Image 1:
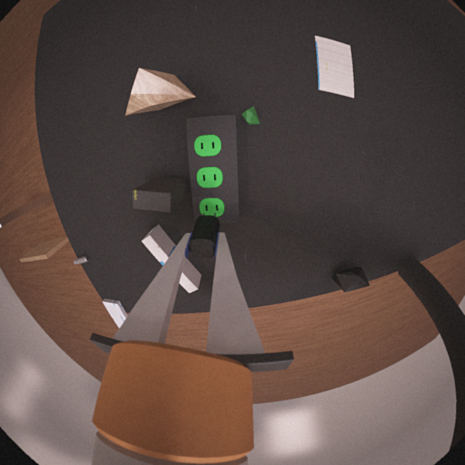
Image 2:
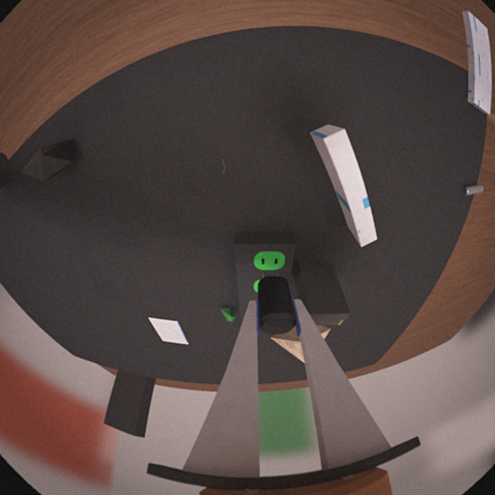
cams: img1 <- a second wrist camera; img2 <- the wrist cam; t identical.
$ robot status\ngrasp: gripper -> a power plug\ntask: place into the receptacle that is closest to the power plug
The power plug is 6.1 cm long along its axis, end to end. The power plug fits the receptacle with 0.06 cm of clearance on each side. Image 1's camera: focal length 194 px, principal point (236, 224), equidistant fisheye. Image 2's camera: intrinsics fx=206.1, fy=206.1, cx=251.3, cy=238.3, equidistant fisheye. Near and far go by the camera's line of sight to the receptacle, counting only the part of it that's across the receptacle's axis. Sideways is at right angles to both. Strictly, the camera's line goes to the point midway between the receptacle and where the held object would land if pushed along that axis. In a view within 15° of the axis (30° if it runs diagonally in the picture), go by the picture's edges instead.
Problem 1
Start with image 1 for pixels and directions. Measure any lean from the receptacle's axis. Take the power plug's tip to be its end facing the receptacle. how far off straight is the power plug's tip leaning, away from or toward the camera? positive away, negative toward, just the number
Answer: -8°
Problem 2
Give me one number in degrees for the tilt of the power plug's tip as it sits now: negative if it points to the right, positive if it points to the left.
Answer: +4°
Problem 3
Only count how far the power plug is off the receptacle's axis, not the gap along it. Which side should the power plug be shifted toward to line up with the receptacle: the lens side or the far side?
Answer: the lens side
